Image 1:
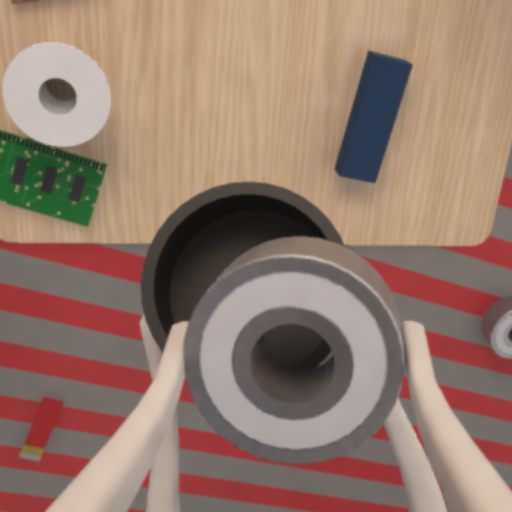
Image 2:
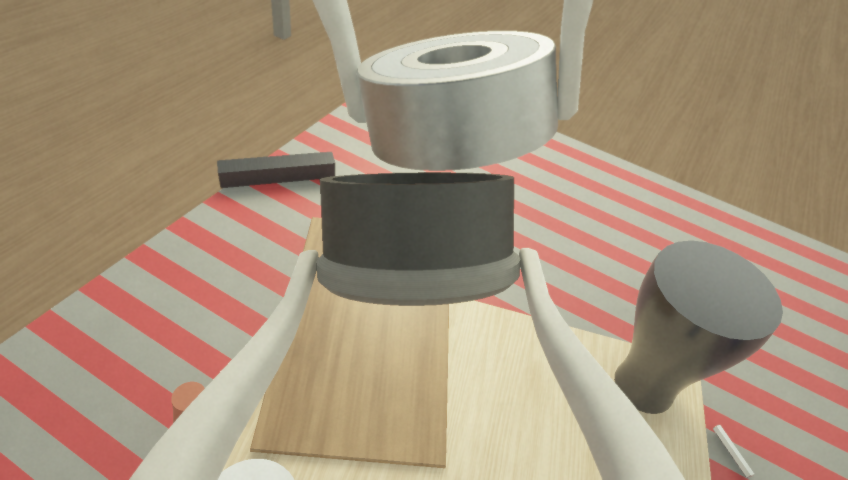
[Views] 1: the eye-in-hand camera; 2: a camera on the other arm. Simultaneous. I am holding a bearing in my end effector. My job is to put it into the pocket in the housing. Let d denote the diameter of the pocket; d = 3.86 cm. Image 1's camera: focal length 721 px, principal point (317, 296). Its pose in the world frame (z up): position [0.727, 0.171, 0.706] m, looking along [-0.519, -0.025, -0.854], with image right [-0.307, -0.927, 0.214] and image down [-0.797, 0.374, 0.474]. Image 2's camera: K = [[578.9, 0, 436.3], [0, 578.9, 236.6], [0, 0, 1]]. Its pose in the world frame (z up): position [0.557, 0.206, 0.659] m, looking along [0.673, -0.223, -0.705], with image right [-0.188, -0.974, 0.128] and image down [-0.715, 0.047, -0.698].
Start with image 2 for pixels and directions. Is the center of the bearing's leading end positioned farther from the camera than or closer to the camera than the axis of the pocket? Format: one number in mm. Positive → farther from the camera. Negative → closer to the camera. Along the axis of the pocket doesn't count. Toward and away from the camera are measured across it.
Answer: -12
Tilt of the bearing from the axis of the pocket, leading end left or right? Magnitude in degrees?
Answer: Right, 6.9 degrees
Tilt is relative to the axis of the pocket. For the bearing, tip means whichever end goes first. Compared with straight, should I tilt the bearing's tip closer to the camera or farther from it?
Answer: Closer to the camera.
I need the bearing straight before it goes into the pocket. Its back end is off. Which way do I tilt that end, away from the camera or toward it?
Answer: Away from the camera.
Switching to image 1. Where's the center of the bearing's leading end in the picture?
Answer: (301, 334)
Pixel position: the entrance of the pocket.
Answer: (246, 286)
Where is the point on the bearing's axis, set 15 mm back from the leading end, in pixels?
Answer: (292, 362)
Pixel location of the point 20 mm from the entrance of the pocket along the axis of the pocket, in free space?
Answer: (234, 273)
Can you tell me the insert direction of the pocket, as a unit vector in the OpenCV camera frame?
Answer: [0.01, 0.09, 1.00]
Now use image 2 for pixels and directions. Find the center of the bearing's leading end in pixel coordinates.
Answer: (463, 132)
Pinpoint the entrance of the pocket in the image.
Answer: (417, 177)
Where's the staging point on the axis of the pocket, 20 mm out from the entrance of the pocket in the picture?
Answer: (416, 87)
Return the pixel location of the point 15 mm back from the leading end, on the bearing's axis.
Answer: (454, 58)
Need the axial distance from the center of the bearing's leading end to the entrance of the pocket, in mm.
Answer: 10 mm
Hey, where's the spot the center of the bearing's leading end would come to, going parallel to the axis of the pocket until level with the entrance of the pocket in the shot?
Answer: (463, 180)
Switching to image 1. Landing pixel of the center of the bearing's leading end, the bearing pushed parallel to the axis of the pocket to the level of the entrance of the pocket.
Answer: (302, 336)
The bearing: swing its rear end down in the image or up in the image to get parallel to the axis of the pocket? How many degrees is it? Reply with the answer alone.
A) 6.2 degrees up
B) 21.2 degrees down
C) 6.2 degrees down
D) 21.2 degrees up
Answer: D
